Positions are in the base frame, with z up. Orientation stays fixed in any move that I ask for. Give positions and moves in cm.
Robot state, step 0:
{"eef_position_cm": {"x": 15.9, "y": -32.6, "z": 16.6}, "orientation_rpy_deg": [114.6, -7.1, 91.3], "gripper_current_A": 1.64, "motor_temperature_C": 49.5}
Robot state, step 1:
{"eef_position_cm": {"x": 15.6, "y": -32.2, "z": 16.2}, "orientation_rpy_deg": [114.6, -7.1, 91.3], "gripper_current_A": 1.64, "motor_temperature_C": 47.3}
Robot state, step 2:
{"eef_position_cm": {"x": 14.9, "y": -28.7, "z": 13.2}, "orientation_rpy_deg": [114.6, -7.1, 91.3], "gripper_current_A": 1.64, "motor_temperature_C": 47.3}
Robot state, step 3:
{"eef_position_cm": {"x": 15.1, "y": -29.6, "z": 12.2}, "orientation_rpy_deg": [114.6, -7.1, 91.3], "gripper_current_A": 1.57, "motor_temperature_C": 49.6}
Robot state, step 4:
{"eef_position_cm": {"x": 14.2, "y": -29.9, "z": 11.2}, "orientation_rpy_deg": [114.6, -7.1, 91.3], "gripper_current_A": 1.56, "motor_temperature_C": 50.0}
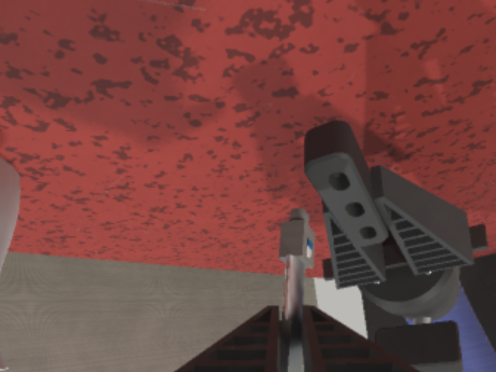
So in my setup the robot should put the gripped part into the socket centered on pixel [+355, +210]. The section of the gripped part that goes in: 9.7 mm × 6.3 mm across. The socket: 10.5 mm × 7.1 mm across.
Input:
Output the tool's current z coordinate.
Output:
11.2
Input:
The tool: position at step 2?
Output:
{"x": 14.9, "y": -28.7, "z": 13.2}
